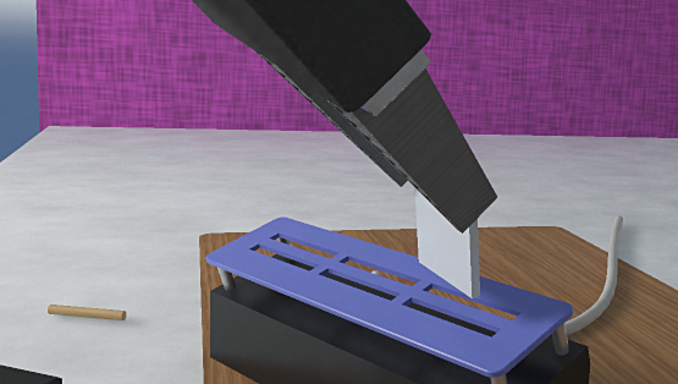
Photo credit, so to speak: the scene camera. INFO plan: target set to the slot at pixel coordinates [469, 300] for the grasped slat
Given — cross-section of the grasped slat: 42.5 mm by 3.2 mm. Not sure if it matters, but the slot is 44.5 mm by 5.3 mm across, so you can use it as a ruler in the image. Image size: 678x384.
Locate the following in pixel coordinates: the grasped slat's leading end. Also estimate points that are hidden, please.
(447, 278)
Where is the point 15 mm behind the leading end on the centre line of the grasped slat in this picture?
(445, 238)
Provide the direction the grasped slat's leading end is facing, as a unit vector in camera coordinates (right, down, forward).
[0.03, 0.97, 0.24]
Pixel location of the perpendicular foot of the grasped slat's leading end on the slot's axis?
(464, 275)
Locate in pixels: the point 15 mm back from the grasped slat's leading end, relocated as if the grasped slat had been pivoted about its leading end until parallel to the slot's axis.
(439, 241)
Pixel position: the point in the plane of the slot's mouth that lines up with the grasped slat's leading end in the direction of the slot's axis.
(453, 303)
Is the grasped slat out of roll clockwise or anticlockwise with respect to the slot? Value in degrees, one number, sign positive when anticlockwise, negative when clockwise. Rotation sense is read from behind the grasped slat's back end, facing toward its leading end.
-19
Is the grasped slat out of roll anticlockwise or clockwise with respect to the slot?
clockwise
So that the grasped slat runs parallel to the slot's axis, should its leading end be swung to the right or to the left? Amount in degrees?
right, 9 degrees
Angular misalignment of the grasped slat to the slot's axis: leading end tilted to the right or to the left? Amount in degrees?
left, 9 degrees
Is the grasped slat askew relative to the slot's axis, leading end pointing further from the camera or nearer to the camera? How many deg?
nearer, 8 degrees
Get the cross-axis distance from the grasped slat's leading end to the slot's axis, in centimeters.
0.60 cm
